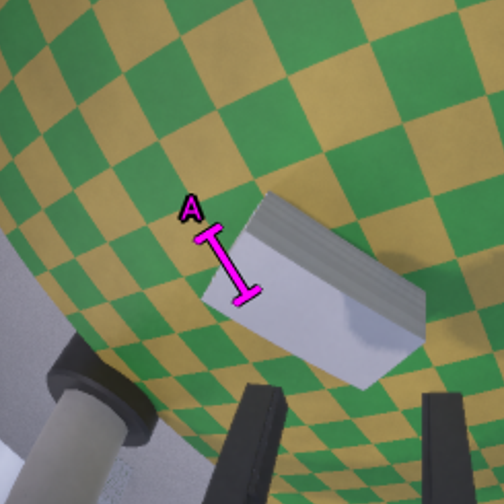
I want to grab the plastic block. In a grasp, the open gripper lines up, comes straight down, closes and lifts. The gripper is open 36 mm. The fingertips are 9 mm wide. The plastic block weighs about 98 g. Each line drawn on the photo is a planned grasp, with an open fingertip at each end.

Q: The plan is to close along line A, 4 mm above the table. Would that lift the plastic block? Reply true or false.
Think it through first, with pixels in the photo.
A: Open fingertips: [208, 233] and [247, 295]
Way in: clear.
The fingers overlap it by 26 mm from their tips.
They only catch its edge, so the first finger pushes it aside.
Answer: false
